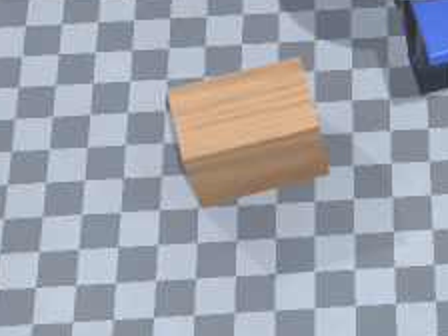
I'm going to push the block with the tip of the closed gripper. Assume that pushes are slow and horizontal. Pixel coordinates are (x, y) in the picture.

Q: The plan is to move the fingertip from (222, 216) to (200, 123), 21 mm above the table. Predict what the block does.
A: It slides, and turns clockwise by about 50° (seen from above).
